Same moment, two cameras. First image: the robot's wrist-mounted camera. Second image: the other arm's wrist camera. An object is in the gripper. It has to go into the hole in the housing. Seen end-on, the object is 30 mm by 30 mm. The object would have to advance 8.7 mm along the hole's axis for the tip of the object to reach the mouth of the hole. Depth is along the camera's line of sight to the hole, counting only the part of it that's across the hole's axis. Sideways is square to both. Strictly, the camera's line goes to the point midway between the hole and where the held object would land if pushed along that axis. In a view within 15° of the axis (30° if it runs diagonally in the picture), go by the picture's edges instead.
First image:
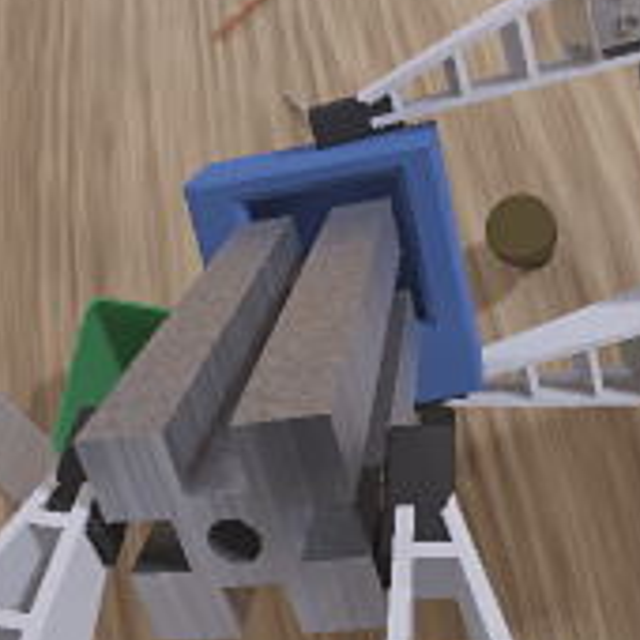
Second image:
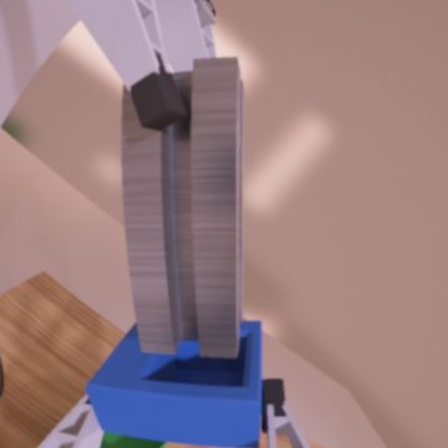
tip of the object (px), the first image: (330, 283)
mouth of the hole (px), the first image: (335, 264)
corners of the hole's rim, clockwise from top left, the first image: (242, 204), (395, 176), (427, 322), (280, 346)
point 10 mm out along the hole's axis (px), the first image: (328, 282)
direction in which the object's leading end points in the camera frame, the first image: [0.01, -0.22, 0.98]
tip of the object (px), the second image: (197, 331)
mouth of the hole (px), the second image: (200, 352)
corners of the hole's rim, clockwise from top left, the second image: (170, 329), (247, 332), (242, 383), (144, 376)
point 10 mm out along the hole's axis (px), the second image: (199, 328)
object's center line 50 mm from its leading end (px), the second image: (190, 180)
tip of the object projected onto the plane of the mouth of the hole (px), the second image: (198, 352)
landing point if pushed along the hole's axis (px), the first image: (335, 268)

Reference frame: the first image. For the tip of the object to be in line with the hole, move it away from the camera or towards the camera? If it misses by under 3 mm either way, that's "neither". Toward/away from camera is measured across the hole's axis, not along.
neither

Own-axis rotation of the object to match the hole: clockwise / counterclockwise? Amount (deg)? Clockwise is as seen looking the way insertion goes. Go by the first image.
0°

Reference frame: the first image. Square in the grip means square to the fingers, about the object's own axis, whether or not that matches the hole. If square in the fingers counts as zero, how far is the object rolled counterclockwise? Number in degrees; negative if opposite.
11
